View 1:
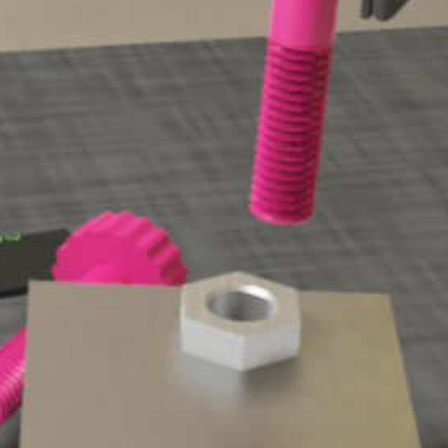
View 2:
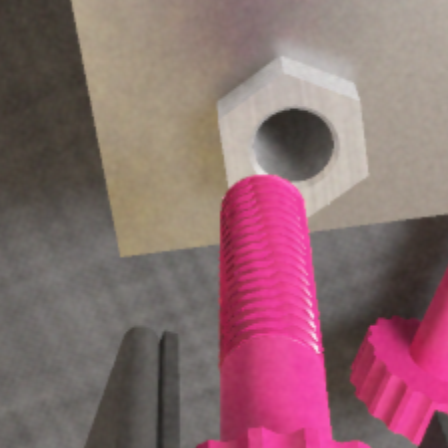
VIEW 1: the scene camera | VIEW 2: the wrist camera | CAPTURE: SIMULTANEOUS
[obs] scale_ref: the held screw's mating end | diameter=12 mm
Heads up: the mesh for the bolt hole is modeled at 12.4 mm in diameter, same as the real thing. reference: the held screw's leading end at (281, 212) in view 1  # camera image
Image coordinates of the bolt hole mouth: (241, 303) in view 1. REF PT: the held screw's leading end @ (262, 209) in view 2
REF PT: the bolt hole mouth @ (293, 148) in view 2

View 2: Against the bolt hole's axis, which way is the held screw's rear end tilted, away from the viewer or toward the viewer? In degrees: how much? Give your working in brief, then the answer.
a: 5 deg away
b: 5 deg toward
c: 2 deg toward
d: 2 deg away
Tip at (262, 209)
30 mm back along its center line: (270, 354)
If it were straight, that would be at (277, 335)
The difference has a component of 19.1 px away from the viewer
At about 7.58 px/mm, that's 19.1 / 7.58 = 2.5 mm
Its rear end leans asin(2.5 / 30) = 5° that way, so its tip points toward the viewer
Answer: a
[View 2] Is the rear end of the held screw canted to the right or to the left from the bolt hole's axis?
Left
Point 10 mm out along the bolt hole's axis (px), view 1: (245, 256)
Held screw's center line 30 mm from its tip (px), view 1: (299, 58)
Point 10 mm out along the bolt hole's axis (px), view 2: (299, 177)
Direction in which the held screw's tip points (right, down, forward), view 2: [0.04, -0.40, 0.92]
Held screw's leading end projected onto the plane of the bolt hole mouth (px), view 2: (255, 146)
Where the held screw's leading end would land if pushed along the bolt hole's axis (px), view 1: (272, 307)
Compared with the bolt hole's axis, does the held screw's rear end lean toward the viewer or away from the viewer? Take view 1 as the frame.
Away
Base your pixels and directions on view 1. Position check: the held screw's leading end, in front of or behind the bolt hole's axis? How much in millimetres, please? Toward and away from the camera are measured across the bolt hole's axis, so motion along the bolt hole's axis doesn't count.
In front, 0.6 mm
